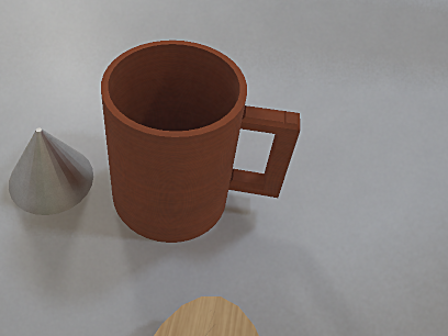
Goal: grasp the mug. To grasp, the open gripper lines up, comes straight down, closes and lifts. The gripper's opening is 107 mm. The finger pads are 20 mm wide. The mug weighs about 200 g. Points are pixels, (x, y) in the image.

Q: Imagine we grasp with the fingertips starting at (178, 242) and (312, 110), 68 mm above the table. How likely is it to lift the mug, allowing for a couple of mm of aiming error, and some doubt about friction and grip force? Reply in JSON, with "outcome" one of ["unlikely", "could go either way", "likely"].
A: {"outcome": "likely"}
